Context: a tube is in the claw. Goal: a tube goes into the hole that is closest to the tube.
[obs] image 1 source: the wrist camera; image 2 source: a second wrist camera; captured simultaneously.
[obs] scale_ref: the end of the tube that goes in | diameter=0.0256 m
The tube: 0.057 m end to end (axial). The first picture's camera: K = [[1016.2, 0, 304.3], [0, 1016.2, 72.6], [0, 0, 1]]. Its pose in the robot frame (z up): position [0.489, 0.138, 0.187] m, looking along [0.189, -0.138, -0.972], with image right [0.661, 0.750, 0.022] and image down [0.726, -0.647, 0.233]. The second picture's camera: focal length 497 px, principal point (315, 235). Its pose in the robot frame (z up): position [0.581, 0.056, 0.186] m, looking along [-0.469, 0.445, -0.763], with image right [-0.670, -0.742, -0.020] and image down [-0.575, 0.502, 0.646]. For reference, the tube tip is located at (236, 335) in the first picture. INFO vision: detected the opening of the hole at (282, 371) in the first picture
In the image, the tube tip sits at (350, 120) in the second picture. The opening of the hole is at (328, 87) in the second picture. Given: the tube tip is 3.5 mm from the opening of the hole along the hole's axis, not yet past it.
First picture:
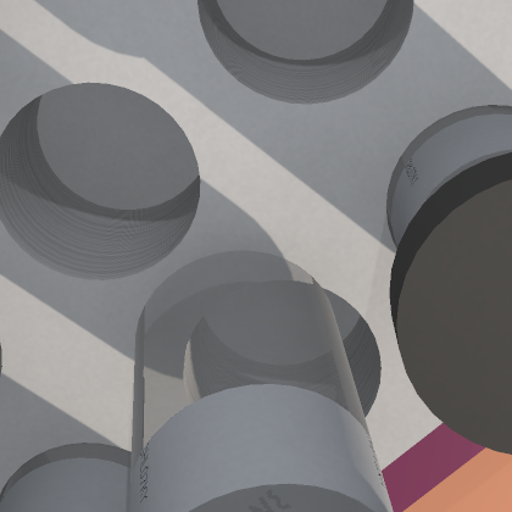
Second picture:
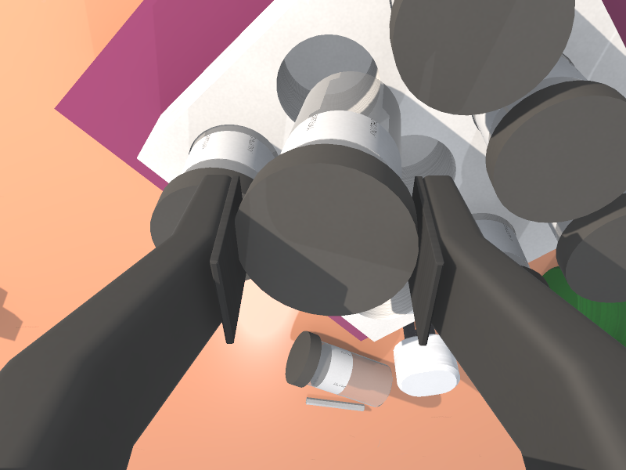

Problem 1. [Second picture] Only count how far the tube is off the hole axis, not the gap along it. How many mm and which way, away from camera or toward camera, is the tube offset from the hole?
7.6 mm away from the camera.
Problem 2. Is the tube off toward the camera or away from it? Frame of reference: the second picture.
away
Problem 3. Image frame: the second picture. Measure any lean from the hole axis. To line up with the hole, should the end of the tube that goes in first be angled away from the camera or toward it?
toward
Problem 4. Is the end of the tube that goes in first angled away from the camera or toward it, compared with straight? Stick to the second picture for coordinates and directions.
away
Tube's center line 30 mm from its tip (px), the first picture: (258, 504)
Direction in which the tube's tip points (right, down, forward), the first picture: [-0.14, -0.33, 0.93]
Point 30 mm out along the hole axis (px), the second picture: (328, 147)
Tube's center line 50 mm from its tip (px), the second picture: (328, 225)
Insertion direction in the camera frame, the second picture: [0.02, -0.65, 0.76]
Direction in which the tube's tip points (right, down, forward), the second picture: [0.14, -0.56, 0.82]
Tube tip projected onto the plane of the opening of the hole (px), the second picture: (350, 113)
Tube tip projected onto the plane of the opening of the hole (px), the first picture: (237, 322)
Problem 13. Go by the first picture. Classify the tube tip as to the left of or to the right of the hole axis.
Left
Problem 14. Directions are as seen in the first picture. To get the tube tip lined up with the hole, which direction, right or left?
Right
